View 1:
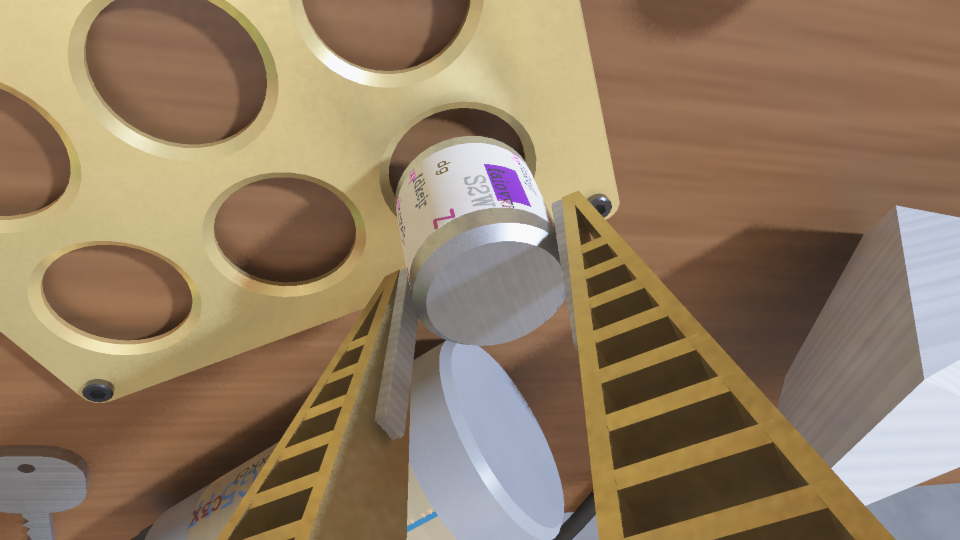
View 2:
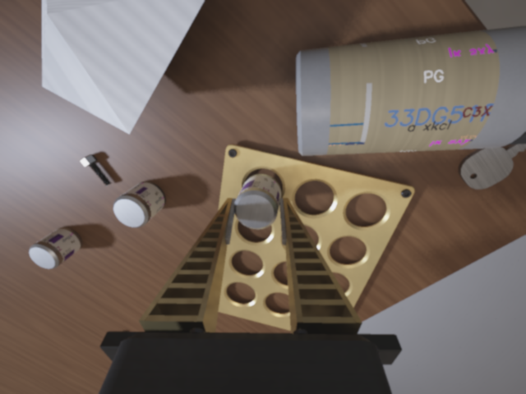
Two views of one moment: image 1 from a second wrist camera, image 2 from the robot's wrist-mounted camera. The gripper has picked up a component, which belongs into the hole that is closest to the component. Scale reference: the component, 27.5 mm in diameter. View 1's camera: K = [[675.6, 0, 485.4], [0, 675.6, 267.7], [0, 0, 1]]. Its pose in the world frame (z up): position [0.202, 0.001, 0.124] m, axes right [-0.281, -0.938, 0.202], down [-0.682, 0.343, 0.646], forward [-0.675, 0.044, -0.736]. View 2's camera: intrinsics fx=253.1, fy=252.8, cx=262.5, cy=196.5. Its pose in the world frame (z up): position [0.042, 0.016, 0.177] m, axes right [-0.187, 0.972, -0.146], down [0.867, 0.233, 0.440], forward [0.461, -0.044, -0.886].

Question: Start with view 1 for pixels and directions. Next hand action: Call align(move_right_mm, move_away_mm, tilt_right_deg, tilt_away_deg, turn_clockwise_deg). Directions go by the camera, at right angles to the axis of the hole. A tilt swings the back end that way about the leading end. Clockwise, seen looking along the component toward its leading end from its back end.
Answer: align(0.3, 0.0, 0, 0, 0)
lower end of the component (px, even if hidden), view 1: [463, 191]
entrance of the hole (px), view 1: [459, 174]
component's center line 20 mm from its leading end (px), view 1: [483, 254]
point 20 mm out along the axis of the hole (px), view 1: [478, 233]
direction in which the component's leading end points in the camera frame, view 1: [-0.20, -0.64, 0.74]
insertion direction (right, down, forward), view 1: [-0.20, -0.65, 0.74]
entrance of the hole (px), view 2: [263, 187]
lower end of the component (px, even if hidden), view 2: [262, 190]
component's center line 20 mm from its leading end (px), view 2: [257, 203]
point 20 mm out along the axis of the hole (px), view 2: [258, 199]
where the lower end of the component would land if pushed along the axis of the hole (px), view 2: [263, 187]
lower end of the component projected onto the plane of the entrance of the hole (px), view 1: [457, 175]
